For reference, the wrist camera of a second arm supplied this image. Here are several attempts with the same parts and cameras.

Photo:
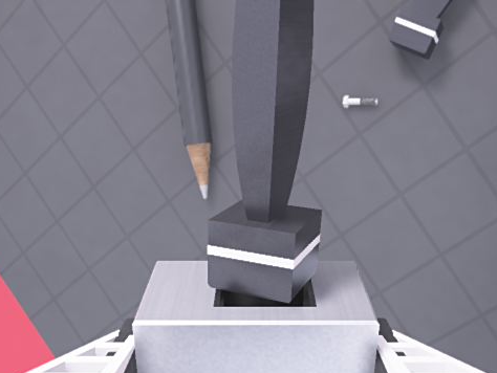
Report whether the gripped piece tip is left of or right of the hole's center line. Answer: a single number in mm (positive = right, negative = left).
0
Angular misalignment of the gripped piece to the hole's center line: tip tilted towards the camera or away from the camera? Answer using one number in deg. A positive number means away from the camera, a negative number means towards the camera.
-2
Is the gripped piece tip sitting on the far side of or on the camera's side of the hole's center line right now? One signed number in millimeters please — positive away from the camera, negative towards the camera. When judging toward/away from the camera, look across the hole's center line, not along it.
0
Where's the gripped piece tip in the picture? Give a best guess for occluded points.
(264,280)
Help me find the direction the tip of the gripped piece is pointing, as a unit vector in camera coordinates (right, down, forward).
[-0.04, 0.90, 0.44]

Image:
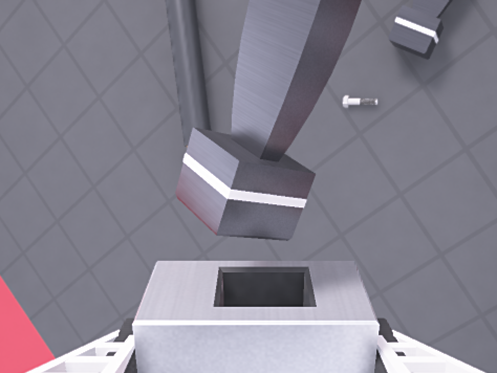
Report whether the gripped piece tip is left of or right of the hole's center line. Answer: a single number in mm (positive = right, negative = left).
-7
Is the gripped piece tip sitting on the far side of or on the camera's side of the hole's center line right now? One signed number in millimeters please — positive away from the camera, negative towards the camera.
0
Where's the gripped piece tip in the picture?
(232,219)
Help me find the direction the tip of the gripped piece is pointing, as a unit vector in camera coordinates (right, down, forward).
[-0.31, 0.84, 0.44]

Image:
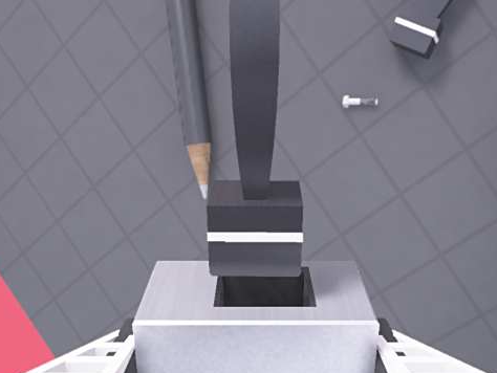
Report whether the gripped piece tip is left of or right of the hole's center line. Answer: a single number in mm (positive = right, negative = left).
-2
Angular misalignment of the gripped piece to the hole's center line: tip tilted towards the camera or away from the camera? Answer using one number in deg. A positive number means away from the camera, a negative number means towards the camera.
0
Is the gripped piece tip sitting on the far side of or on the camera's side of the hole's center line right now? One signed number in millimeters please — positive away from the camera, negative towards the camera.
0
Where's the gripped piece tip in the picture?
(255,259)
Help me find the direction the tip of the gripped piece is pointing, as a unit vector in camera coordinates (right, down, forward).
[0.00, 0.89, 0.46]

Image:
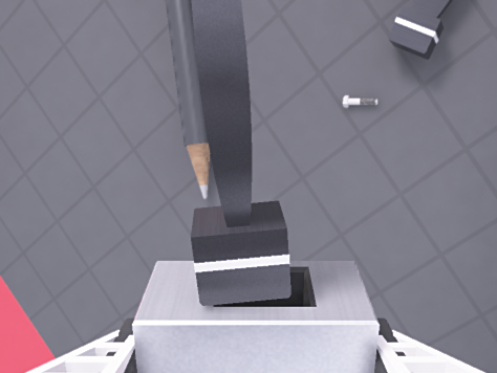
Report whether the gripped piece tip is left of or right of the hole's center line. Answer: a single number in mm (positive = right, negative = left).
-4
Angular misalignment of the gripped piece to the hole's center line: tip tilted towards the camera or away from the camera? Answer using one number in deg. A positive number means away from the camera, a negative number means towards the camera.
0
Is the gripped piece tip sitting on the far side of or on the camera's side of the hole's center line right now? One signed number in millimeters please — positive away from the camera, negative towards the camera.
-3
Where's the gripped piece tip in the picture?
(244,283)
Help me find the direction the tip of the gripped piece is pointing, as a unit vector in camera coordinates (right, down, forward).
[0.08, 0.88, 0.46]

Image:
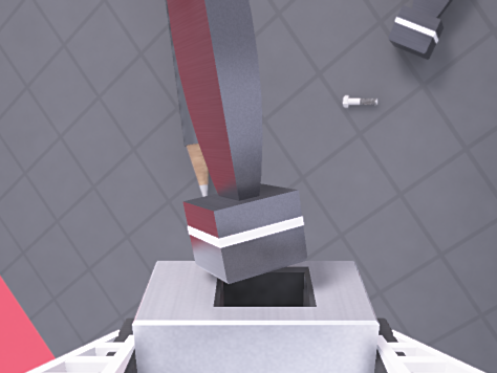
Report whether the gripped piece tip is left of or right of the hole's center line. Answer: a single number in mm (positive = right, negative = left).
-3
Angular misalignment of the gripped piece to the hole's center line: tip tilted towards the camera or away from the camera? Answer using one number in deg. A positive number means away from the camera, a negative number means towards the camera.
-6
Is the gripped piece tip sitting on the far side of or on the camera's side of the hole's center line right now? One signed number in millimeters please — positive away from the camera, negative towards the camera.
0
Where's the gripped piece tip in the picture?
(250,264)
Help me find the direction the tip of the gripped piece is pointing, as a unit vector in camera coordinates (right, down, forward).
[0.16, 0.92, 0.36]

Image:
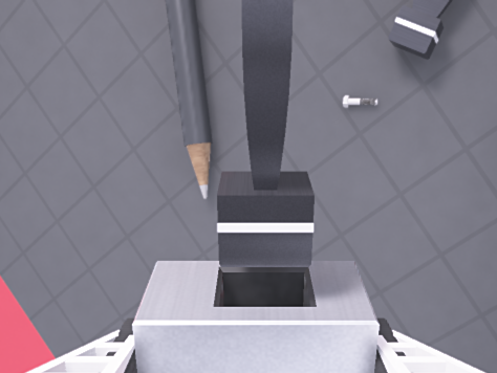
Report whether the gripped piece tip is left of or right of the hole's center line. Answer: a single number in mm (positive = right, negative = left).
0
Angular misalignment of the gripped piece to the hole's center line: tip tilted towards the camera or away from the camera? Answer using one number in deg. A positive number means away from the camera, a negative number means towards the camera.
0
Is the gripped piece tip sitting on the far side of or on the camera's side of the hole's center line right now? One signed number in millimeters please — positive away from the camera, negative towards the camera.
0
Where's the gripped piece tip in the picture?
(264,251)
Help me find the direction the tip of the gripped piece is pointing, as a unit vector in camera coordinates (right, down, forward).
[0.00, 0.89, 0.46]

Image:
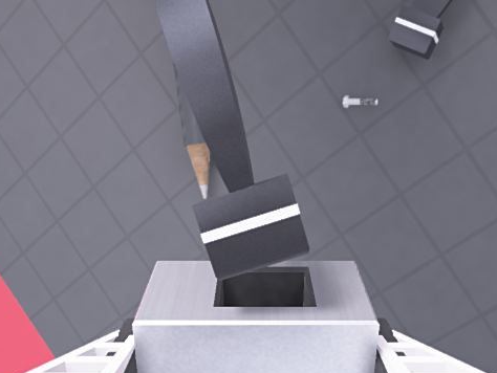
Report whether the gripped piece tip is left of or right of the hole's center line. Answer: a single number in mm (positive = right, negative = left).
0
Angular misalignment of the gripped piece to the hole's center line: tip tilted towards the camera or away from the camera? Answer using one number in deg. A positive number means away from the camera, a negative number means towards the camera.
-13
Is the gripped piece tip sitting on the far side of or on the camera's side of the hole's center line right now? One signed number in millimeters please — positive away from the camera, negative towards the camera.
-7
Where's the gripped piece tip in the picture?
(264,259)
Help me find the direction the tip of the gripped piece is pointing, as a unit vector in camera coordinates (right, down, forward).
[0.30, 0.93, 0.23]

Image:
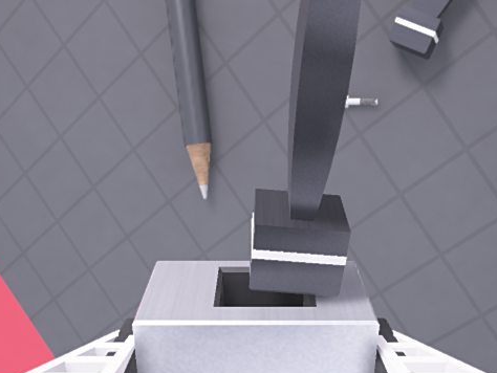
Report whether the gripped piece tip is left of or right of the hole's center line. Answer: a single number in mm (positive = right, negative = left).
6
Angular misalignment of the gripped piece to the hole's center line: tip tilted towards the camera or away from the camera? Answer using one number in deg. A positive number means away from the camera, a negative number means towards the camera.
6
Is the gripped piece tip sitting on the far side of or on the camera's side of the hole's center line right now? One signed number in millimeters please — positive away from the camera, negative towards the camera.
0
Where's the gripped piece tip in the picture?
(291,272)
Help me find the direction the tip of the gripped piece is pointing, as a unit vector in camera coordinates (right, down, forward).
[-0.08, 0.83, 0.55]
